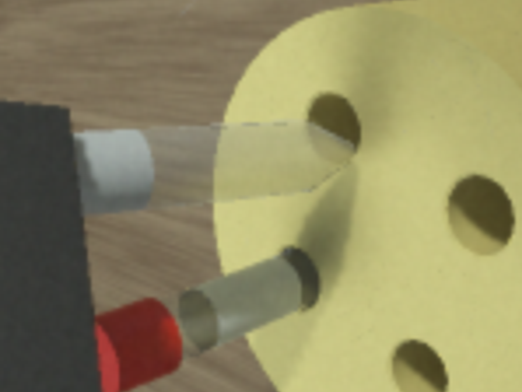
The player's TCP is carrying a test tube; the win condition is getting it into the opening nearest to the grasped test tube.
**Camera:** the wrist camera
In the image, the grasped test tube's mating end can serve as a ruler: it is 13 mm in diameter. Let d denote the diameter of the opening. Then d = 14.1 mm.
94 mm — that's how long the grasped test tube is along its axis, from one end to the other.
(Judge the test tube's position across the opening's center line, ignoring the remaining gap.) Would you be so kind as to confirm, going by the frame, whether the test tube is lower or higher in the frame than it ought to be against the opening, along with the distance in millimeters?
Lower, 5.2 mm
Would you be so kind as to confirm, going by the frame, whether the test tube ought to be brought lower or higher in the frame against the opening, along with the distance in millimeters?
Higher, 5.2 mm
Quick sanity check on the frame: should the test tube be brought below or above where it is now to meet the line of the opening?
Above
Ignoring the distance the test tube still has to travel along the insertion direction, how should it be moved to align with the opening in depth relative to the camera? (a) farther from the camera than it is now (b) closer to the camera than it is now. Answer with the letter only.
a
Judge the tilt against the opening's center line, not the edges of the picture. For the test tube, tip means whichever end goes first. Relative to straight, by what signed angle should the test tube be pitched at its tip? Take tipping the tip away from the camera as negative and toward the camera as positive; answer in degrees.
-6°
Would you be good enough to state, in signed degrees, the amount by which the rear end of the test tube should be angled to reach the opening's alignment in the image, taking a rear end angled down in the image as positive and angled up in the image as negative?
+9°
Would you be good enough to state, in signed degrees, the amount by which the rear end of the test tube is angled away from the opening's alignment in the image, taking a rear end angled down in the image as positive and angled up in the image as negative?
-9°
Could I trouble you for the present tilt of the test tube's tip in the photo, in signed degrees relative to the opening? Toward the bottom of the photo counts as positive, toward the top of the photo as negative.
+9°
